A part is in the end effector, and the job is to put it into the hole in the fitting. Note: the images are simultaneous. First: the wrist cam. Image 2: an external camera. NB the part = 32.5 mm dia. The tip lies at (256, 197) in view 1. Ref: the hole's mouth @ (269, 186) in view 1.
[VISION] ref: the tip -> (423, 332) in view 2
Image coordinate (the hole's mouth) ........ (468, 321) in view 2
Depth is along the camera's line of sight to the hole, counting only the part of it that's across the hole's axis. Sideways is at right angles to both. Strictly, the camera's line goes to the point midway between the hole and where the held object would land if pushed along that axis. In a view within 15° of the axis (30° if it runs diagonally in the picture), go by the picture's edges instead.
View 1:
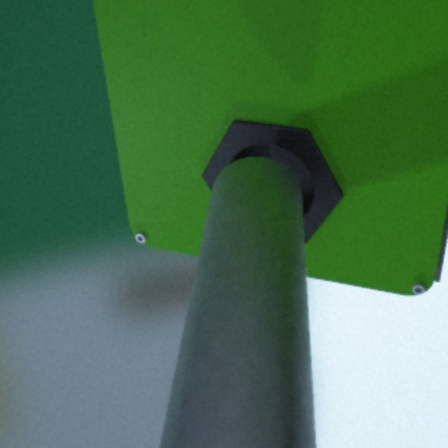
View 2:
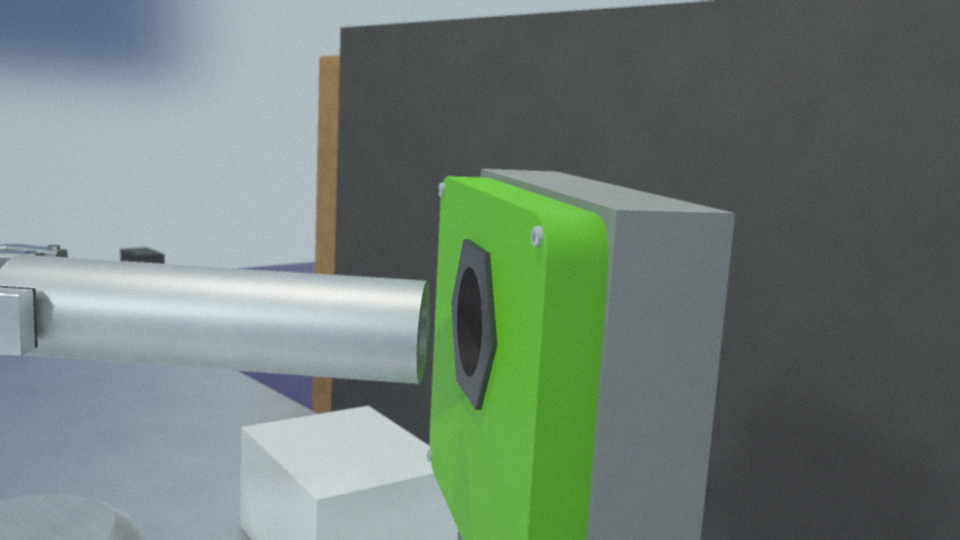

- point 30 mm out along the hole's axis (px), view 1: (242, 227)
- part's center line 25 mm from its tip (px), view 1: (254, 236)
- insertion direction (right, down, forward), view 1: [0.29, -0.50, 0.81]
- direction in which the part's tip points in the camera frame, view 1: [0.00, -0.53, 0.85]
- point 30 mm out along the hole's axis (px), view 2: (375, 322)
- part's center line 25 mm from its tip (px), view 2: (345, 326)
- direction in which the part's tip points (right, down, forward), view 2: [1.00, 0.06, -0.06]
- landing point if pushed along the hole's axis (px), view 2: (468, 331)
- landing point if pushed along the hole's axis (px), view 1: (269, 178)

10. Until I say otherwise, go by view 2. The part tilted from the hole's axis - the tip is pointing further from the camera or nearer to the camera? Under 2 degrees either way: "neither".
nearer

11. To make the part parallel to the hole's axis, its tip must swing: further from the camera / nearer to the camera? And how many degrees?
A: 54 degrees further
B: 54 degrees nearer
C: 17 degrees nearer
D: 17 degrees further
D

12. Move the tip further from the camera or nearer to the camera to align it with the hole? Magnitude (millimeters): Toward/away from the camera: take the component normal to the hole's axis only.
0.8 mm nearer

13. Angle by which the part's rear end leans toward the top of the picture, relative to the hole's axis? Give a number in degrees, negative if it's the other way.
4

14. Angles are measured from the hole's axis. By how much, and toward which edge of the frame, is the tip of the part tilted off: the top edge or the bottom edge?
4° toward the bottom edge

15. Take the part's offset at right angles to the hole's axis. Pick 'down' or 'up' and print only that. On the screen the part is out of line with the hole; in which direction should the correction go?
up

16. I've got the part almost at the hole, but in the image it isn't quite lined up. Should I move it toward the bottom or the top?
top
